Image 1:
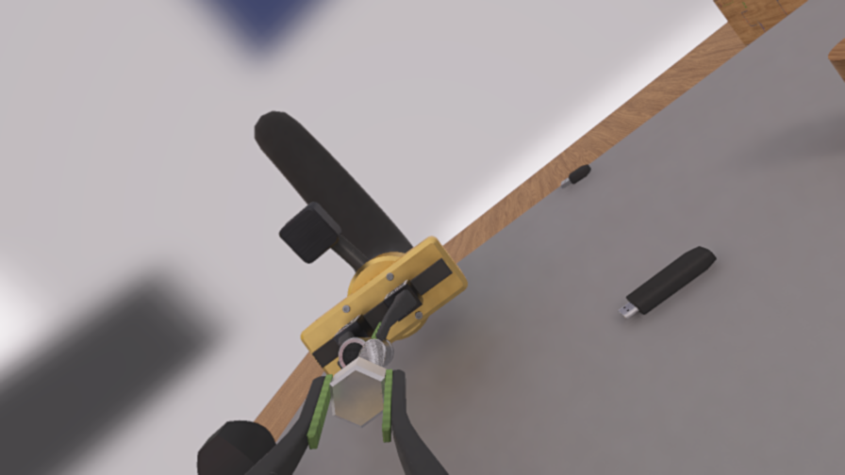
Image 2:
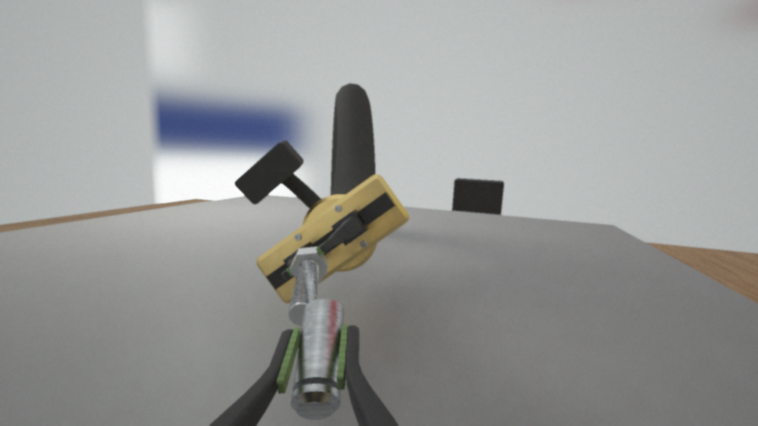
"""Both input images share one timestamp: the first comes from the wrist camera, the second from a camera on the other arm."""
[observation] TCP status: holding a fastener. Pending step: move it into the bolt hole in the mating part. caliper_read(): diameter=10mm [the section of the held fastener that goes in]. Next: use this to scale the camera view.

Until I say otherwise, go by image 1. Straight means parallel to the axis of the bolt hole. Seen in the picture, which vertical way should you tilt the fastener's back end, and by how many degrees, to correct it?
Up, 14.8°

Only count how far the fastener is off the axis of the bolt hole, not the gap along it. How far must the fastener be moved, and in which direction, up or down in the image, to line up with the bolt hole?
1 mm down

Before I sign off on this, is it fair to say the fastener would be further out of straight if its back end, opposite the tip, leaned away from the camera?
No

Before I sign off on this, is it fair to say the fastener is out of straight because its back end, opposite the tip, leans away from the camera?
No

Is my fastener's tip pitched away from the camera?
Yes.

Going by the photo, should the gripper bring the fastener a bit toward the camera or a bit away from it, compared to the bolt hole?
A bit away from the camera, 9 mm.

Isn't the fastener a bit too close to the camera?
Yes
